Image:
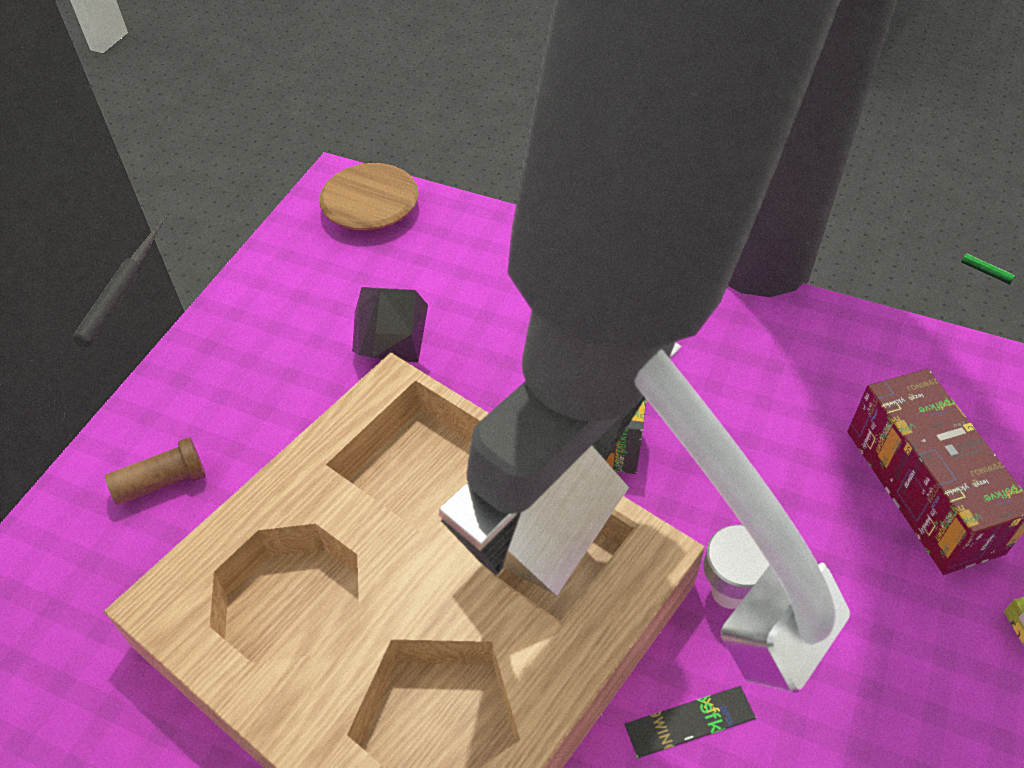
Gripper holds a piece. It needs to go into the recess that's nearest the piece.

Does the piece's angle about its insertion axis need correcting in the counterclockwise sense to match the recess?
Yes.

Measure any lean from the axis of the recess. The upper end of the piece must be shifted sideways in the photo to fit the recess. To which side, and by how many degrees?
Right, 34°

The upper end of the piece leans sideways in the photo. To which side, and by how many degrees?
Left, 34°

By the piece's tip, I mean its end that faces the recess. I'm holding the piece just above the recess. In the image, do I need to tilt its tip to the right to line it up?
No

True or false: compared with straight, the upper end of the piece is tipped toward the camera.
False
